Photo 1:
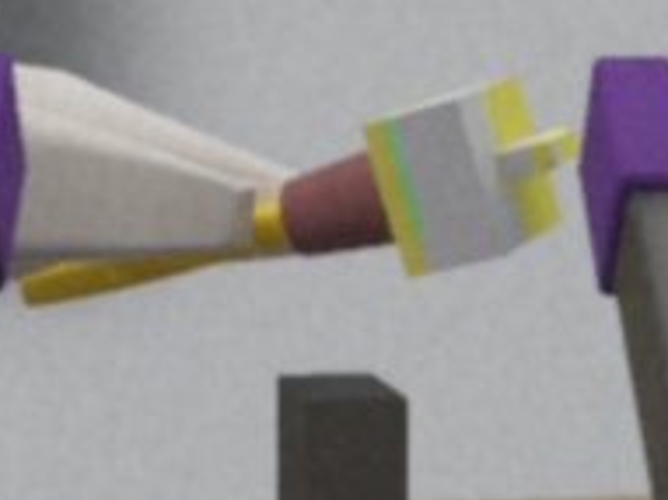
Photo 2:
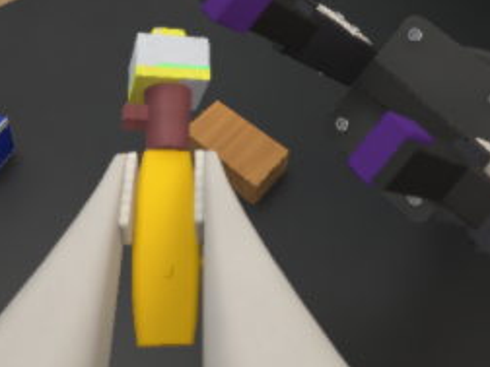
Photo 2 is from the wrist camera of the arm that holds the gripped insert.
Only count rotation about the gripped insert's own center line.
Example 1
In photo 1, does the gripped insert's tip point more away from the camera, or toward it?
toward
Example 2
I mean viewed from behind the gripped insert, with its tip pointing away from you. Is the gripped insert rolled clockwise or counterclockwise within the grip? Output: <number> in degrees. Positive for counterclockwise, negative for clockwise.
-14
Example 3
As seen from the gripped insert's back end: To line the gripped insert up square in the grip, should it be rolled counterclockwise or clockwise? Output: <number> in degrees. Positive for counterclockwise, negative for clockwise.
14
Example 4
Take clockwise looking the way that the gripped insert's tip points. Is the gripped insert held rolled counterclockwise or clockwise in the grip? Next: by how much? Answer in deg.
14 degrees clockwise
